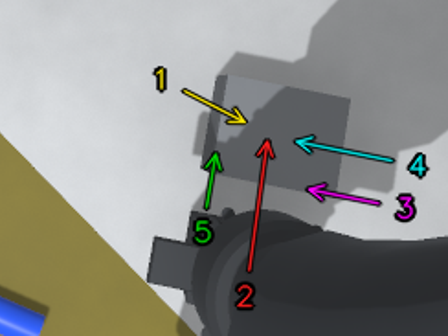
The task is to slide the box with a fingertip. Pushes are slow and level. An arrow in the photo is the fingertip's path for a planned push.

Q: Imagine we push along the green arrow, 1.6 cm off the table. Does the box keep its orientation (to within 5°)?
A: No.
